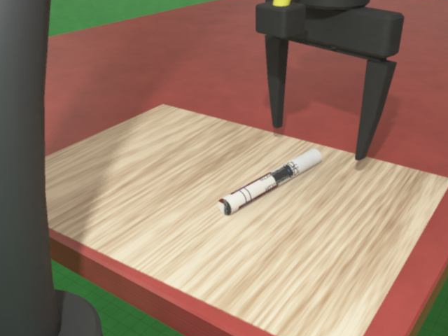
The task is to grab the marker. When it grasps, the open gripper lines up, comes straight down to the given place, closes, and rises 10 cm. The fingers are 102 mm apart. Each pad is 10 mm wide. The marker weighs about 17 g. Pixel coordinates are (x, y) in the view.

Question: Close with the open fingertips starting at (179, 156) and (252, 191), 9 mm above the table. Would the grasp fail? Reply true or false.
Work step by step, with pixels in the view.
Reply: Way in: a finger hits the marker at (250, 186).
Answer: true
